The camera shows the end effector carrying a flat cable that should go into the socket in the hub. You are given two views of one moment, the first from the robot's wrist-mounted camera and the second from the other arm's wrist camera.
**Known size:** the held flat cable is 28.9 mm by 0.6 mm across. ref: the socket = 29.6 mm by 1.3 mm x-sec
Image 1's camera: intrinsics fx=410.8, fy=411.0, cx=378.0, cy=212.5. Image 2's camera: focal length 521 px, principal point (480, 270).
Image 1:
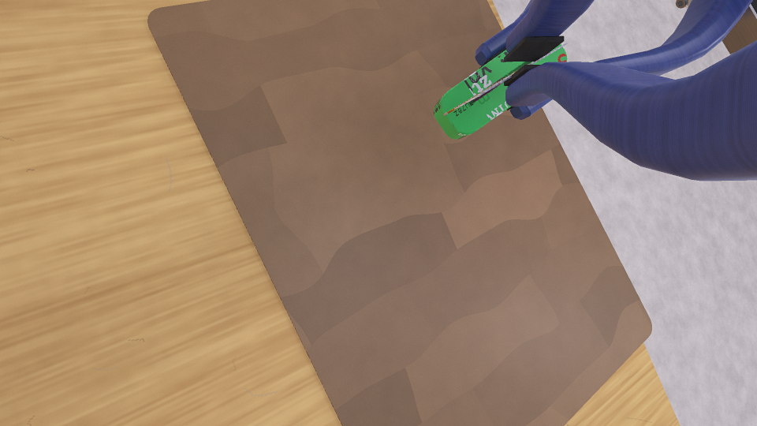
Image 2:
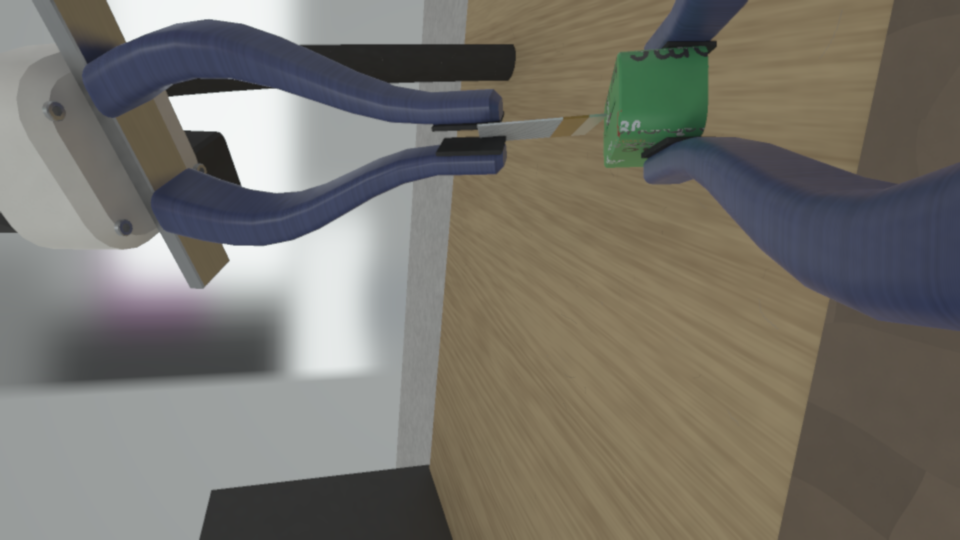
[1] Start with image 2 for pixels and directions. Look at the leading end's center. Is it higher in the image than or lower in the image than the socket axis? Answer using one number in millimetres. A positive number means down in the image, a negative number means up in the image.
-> 2.0
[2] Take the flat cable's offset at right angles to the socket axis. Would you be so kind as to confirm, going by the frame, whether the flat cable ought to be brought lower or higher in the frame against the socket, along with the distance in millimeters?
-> Higher, 2.0 mm
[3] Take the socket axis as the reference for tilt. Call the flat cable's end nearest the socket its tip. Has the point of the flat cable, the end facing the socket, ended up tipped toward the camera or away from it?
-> Away from it
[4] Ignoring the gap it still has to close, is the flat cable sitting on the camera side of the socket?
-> No
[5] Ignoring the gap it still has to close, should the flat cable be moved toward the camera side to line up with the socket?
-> Yes
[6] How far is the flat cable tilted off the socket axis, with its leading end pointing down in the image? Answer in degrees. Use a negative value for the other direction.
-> -1.9
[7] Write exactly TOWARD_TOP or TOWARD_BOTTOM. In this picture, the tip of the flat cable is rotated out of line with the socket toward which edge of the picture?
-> TOWARD_TOP
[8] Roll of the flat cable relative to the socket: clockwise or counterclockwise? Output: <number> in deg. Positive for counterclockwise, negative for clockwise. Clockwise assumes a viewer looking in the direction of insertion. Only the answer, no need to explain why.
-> -4.4
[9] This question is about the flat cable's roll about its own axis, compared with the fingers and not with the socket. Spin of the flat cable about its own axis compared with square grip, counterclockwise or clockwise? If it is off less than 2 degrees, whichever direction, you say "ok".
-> Counterclockwise
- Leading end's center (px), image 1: (478, 94)
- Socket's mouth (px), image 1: (504, 78)
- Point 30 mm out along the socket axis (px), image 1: (541, 50)
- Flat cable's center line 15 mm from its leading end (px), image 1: (499, 82)
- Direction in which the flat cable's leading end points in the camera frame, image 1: [-0.18, -0.05, 0.98]
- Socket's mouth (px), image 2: (610, 116)
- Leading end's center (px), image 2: (594, 125)
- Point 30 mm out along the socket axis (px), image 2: (483, 122)
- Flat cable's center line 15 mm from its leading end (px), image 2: (536, 130)
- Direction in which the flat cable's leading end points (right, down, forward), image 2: [1.00, -0.07, -0.03]
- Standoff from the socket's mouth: 3.0 mm
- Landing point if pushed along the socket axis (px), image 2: (606, 124)
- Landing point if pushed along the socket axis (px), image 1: (476, 96)
